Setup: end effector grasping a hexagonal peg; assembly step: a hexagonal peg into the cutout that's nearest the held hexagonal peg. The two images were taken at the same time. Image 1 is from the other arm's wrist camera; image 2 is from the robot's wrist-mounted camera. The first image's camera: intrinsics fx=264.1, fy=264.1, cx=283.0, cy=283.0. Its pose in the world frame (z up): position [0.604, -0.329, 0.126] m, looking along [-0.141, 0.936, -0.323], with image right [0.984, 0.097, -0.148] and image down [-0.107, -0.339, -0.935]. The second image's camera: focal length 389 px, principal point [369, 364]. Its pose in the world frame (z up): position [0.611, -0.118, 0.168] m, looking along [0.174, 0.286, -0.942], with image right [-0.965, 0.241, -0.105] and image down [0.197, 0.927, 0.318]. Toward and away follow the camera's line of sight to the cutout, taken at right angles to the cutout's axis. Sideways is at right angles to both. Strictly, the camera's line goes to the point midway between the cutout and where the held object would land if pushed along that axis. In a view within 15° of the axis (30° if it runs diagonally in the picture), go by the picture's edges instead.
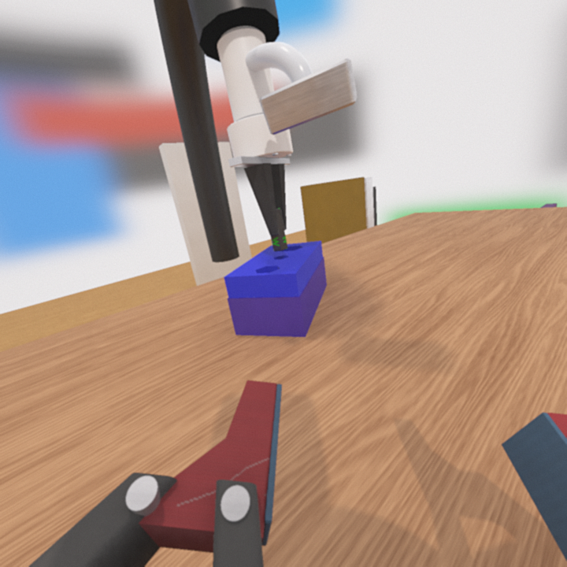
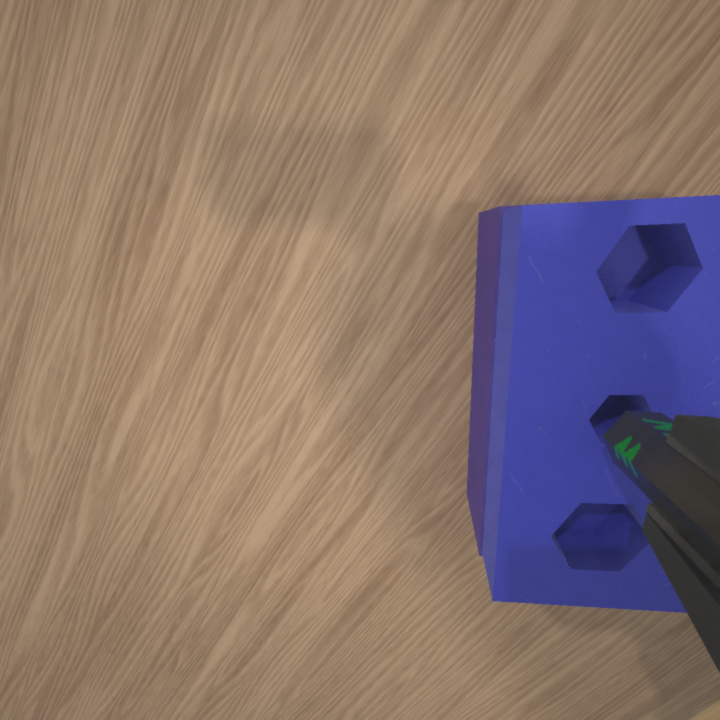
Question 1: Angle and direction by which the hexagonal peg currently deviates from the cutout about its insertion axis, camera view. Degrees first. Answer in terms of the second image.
4° clockwise
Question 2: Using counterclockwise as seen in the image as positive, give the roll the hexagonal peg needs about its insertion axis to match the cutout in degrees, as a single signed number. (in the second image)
4
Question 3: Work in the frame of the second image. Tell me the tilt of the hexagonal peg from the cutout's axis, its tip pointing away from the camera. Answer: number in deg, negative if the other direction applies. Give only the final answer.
-1
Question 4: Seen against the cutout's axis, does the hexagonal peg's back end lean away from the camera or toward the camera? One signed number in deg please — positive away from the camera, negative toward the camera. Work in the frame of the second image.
1
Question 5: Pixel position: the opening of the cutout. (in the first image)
[280, 257]
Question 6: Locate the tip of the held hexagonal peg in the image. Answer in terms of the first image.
[280, 249]
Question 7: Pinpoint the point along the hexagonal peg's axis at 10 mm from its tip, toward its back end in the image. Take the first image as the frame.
[278, 240]
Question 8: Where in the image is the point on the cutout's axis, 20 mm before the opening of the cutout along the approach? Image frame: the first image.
[278, 239]
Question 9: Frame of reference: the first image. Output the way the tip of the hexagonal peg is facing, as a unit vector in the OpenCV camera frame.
[0.19, 0.92, 0.33]
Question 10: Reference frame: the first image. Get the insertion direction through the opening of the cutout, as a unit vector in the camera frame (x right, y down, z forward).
[0.15, 0.93, 0.32]
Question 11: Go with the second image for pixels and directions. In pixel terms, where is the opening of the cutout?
[621, 420]
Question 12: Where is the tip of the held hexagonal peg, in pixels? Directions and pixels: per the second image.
[635, 436]
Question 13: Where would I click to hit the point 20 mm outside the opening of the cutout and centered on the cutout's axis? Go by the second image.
[664, 458]
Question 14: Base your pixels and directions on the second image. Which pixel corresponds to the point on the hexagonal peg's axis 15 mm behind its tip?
[673, 467]
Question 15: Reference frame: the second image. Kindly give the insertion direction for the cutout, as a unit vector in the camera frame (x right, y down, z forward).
[0.11, -0.32, 0.94]
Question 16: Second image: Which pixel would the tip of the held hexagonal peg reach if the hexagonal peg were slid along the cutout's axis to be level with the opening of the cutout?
[618, 421]
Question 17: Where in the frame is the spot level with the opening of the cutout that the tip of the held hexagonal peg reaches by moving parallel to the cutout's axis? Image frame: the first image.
[281, 257]
